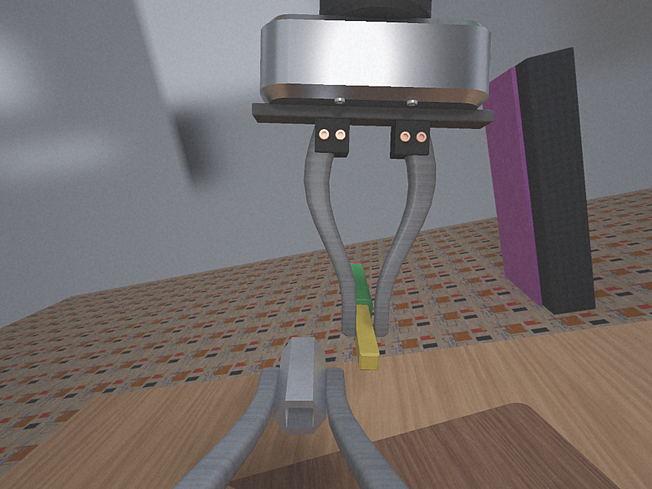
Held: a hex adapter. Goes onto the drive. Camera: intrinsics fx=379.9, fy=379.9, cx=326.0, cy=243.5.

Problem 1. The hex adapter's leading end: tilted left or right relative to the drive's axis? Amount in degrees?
0°
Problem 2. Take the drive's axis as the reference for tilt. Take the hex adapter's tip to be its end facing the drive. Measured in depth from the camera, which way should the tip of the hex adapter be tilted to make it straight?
Away from the camera
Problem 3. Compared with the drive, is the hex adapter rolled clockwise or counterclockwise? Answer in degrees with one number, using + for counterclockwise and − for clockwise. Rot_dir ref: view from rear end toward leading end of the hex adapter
+1
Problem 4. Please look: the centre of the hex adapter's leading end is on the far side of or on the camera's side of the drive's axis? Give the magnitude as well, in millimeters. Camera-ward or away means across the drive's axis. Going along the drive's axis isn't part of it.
camera's side, 13.1 mm
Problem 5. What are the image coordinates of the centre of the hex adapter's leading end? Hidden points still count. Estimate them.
[303, 352]
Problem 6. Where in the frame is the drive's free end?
[369, 362]
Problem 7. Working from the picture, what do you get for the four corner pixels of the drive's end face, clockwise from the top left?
[361, 355], [378, 355], [377, 370], [360, 369]
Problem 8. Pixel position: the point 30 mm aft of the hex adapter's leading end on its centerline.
[300, 406]
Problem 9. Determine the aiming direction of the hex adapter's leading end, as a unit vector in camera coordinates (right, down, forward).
[-0.01, -0.41, 0.91]
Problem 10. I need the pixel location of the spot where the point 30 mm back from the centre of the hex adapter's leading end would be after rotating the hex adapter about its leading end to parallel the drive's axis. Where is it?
[299, 399]
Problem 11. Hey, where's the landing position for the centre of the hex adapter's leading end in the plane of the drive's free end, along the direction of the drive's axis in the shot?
[304, 342]
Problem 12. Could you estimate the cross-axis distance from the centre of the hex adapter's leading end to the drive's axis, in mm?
32.4 mm
